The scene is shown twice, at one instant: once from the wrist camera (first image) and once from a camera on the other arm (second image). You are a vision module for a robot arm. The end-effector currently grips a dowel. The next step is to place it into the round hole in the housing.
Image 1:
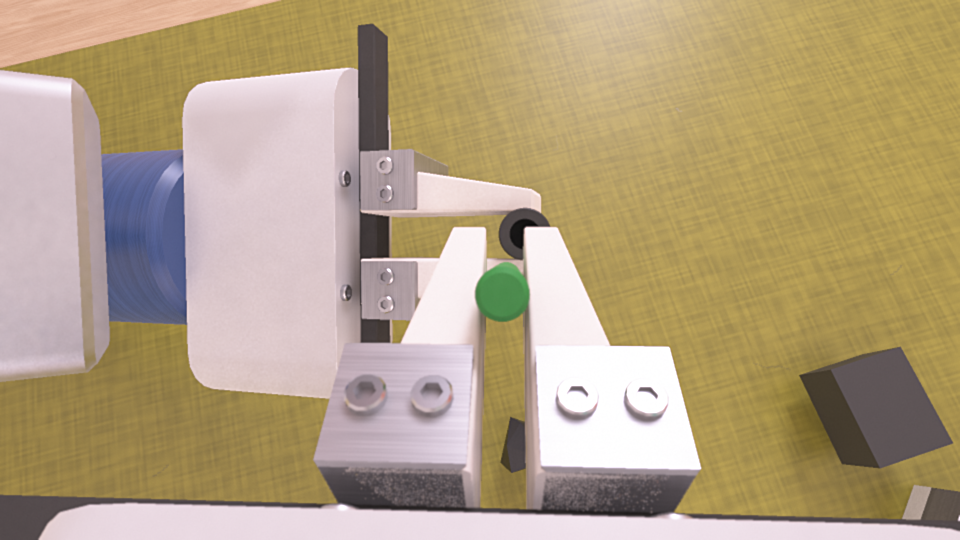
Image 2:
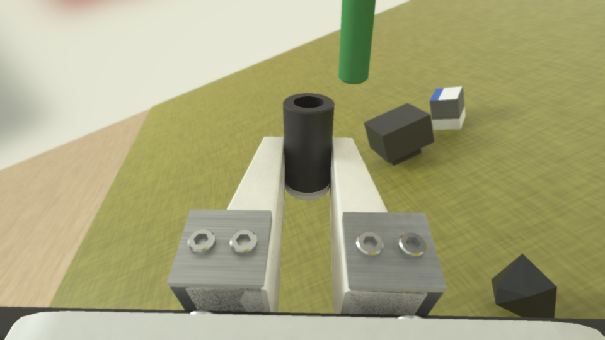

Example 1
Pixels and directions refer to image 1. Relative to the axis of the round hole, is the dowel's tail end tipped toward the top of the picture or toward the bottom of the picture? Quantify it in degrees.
up, 1.0°
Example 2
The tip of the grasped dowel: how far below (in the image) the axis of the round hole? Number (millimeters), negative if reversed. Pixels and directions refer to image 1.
10.7
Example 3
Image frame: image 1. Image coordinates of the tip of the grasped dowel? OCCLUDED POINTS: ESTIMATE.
(506,276)
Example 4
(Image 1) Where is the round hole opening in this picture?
(524,234)
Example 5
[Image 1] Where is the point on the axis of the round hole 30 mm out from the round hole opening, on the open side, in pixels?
(530,230)
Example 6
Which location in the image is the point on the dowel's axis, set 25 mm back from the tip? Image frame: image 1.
(505,280)
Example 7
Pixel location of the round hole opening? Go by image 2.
(308,101)
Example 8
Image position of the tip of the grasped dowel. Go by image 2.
(352,80)
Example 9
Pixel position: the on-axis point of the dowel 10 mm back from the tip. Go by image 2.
(356,36)
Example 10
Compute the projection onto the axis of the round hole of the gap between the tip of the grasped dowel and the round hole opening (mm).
7.7 mm
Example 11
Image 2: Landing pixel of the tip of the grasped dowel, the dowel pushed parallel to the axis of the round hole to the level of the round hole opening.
(350,109)
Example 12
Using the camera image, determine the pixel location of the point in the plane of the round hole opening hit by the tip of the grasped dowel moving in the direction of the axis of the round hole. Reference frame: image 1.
(506,274)
